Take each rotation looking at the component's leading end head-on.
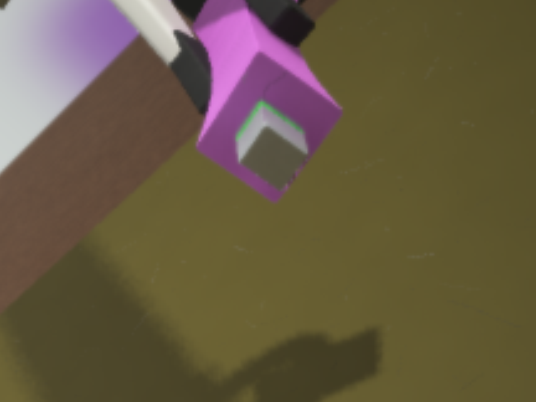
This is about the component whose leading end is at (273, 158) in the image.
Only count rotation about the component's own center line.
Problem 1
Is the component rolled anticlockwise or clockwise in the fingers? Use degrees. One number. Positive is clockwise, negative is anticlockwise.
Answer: -7
